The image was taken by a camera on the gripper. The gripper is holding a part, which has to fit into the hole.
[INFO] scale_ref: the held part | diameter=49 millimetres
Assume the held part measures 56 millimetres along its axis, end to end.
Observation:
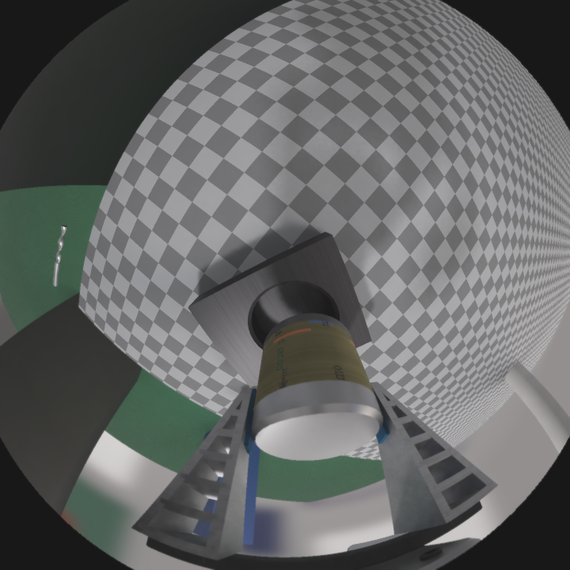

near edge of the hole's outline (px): [288, 284]
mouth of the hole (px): [294, 324]
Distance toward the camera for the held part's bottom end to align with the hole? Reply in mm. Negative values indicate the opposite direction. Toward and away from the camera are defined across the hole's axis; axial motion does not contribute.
10
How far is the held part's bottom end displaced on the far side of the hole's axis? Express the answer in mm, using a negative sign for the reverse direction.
10
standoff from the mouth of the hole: 12 mm
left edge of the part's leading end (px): [268, 352]
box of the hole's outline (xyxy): [251, 284, 336, 357]
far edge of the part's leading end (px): [310, 375]
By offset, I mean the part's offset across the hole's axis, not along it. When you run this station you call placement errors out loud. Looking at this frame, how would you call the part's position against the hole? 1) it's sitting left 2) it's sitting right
2
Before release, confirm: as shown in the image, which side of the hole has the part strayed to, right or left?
Right
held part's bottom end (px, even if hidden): [307, 348]
